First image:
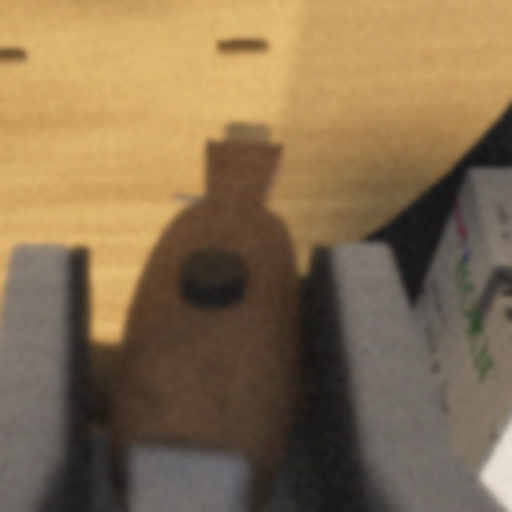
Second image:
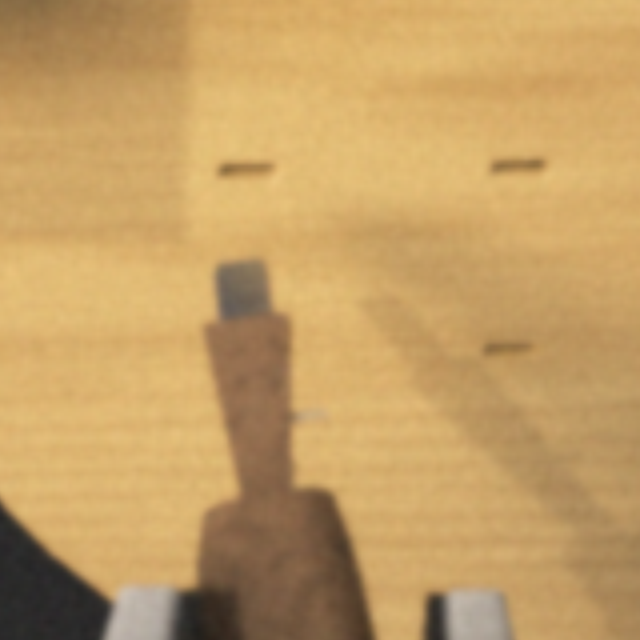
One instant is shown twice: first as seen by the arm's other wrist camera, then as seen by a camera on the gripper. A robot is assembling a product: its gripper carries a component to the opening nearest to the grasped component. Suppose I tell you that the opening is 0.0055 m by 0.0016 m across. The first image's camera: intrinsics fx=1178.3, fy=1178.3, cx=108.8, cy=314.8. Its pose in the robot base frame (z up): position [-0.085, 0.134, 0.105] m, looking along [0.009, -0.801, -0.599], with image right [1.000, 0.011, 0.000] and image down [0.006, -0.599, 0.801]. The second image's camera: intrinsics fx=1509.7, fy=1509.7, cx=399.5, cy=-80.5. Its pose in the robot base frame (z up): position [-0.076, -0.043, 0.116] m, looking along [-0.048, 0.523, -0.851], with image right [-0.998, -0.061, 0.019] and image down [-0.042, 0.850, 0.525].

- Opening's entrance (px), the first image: [241, 47]
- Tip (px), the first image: [248, 126]
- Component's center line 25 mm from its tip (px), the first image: [224, 266]
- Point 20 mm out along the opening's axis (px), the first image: [255, 186]
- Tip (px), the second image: [239, 262]
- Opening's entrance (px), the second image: [248, 172]
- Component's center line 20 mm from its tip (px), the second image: [266, 488]
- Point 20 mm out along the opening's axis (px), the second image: [231, 335]
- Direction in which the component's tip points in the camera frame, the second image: [-0.18, -0.74, 0.65]
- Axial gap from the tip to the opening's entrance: 11.7 mm
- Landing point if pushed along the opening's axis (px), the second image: [248, 172]
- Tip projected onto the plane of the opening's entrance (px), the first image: [240, 47]
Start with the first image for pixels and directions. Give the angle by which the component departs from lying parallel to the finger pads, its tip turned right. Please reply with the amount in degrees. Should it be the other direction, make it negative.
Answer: 10
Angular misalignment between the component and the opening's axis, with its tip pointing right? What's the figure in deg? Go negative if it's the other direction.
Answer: 7
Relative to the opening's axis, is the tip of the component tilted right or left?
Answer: Right
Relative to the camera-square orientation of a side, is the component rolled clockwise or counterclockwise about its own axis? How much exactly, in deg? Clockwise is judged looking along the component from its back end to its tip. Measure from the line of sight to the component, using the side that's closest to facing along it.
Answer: 6 degrees counterclockwise
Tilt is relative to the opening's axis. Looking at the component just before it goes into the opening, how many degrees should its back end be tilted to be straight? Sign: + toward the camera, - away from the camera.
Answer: -18°
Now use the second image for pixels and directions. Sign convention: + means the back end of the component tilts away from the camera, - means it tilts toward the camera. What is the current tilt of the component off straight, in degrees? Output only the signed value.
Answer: +16
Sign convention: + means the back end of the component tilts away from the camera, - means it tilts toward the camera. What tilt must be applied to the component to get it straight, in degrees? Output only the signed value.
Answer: -16
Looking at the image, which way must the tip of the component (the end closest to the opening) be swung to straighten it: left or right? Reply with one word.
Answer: right
